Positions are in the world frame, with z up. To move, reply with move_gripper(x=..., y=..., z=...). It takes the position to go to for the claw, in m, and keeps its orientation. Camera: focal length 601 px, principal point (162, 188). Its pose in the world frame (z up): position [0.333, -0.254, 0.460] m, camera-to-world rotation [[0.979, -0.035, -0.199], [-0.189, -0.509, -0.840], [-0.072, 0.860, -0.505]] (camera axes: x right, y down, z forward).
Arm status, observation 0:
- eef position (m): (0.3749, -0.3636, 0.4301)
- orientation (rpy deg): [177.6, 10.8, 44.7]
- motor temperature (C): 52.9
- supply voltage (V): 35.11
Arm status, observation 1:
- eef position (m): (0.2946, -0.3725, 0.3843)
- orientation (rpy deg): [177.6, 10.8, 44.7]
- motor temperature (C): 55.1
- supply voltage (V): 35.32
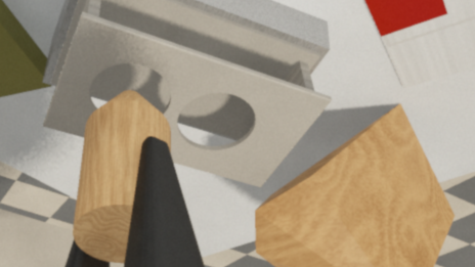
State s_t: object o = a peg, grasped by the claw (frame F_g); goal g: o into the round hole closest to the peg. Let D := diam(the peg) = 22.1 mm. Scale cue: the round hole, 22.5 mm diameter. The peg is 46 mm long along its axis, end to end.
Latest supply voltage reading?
35.32 V
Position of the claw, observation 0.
(0.3749, -0.3636, 0.4301)
